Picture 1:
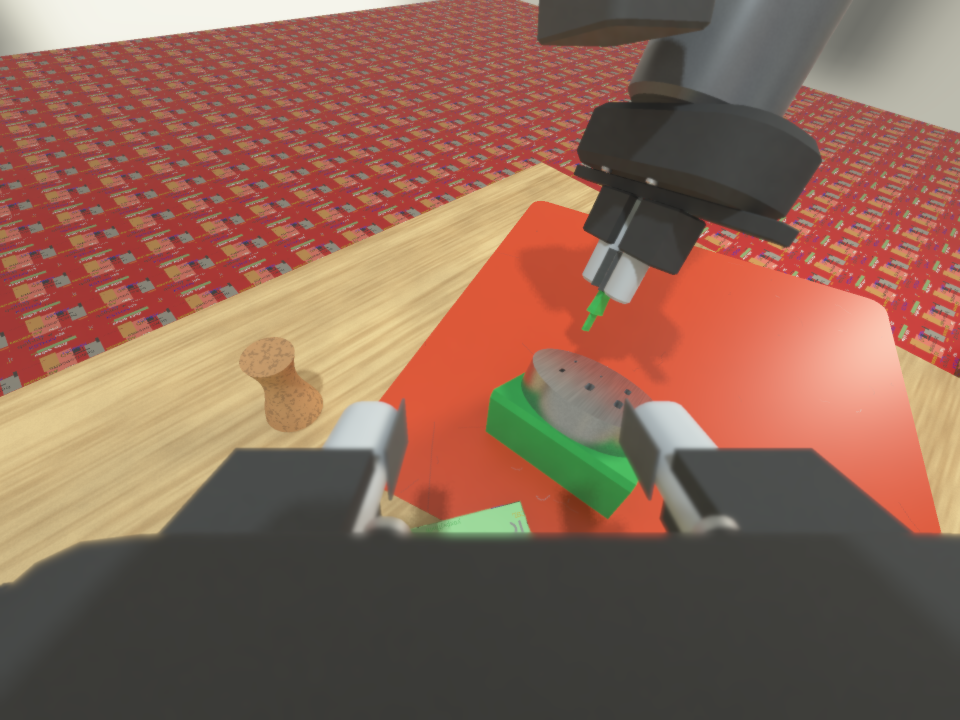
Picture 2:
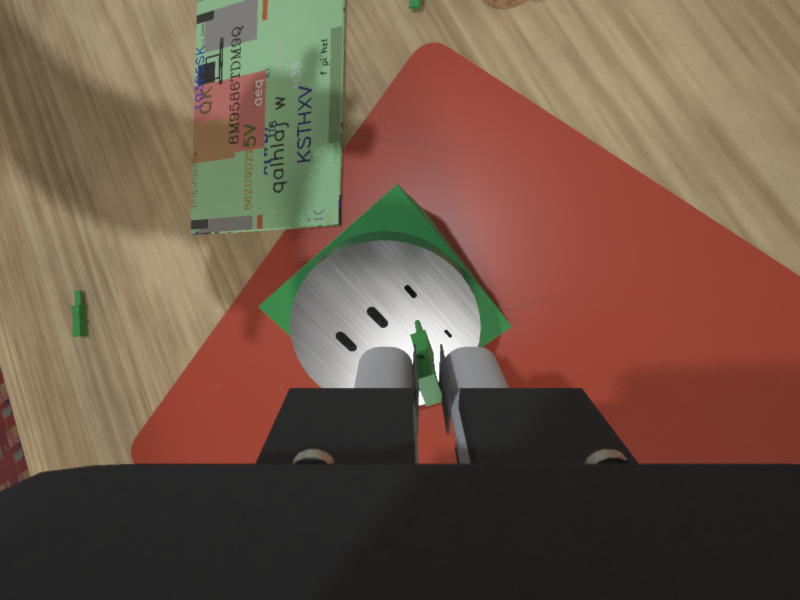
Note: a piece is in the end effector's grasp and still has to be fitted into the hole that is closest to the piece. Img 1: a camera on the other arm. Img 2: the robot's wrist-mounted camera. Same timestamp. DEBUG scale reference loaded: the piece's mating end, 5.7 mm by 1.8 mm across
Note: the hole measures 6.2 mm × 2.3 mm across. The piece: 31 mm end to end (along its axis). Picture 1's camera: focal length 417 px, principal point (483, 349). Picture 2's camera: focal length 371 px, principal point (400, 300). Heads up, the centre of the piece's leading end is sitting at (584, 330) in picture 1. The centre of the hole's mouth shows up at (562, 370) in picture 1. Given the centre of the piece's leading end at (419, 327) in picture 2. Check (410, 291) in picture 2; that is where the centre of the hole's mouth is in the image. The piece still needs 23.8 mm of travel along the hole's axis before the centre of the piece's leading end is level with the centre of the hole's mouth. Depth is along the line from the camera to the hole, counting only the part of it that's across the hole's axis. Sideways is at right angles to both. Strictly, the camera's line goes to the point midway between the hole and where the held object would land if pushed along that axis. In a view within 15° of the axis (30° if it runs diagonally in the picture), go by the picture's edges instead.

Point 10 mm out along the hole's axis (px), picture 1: (570, 354)
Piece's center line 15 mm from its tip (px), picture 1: (599, 303)
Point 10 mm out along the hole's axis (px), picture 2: (411, 302)
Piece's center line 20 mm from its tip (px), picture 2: (425, 364)
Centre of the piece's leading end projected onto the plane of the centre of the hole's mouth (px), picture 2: (416, 298)
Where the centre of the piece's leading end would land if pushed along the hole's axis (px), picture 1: (564, 369)
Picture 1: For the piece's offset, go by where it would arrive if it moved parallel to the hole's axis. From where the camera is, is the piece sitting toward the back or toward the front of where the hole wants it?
back
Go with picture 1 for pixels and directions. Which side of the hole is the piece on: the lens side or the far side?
the far side
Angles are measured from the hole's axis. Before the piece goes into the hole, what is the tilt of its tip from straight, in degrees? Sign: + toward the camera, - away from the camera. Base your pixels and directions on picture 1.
+3°
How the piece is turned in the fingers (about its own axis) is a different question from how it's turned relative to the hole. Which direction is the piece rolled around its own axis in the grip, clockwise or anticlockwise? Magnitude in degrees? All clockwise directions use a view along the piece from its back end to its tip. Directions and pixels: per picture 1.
19 deg anticlockwise
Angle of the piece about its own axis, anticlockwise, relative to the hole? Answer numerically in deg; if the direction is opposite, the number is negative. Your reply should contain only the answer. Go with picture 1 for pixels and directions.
-21
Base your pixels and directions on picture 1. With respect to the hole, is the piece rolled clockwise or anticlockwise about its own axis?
Clockwise
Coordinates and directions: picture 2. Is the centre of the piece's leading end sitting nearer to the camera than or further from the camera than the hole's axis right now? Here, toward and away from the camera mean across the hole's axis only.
Further
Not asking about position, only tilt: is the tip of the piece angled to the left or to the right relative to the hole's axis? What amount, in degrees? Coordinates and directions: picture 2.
2 deg left
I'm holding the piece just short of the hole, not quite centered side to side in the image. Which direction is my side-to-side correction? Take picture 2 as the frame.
Leftward.
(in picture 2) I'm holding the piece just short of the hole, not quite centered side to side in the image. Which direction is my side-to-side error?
Rightward.
